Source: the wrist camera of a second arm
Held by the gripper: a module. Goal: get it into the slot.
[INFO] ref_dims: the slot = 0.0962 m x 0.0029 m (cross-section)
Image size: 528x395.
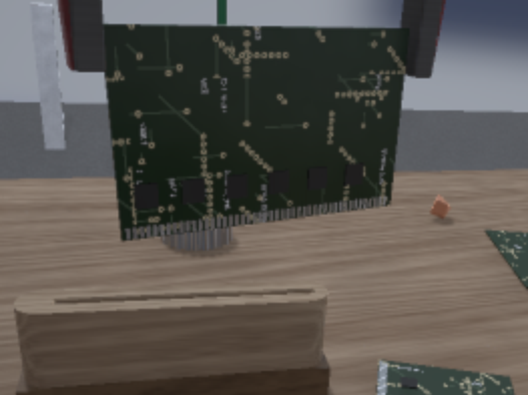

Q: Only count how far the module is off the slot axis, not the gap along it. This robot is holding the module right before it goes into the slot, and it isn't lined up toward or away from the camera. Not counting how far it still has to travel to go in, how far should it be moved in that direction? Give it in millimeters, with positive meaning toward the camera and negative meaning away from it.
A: -22 mm
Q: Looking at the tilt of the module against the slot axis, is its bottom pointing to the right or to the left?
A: right
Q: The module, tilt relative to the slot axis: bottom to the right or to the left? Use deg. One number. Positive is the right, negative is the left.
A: 2
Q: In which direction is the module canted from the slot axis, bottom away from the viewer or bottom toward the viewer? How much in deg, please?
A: 2 deg away
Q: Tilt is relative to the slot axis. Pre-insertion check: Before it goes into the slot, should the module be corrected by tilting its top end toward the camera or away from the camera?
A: Its top end should be tilted 2° away from the camera.
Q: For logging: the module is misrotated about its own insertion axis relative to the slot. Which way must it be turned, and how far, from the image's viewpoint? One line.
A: clockwise 13 degrees
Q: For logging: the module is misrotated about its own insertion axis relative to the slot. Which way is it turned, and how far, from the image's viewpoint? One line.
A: counterclockwise 13 degrees
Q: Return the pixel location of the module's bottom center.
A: (268, 221)
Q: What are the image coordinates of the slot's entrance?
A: (190, 295)
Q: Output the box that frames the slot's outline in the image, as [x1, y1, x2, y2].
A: [57, 289, 310, 303]
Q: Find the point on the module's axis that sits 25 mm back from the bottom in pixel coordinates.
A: (269, 147)
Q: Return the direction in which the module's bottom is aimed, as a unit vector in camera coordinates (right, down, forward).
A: [-0.07, 0.89, 0.46]
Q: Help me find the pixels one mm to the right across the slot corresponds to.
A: 2.7
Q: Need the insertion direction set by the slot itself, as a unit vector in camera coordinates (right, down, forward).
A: [-0.09, 0.90, 0.43]
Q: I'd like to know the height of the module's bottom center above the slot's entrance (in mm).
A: 40
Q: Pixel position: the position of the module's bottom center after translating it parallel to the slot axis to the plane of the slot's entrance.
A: (264, 324)
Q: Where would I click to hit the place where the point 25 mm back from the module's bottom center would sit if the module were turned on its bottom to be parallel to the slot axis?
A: (272, 146)
